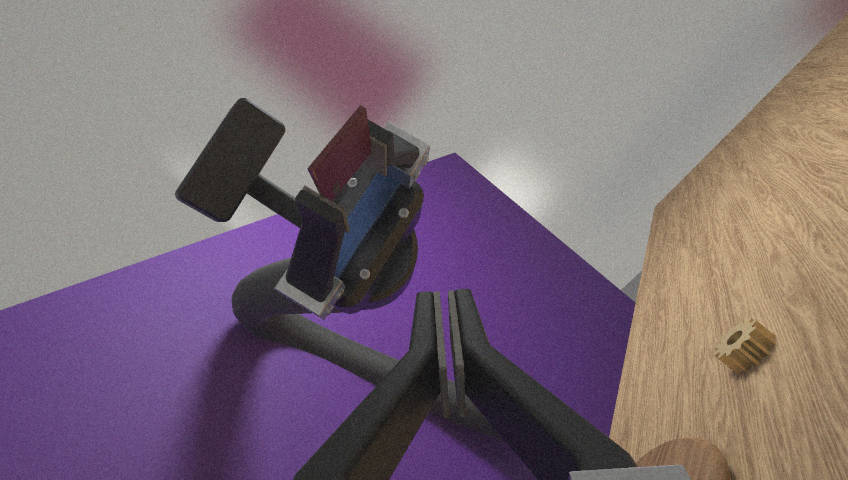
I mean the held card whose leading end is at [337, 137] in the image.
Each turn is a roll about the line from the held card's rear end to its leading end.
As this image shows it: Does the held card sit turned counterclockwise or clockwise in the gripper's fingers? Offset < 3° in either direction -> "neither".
clockwise
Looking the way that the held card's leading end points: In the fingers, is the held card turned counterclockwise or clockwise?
counterclockwise
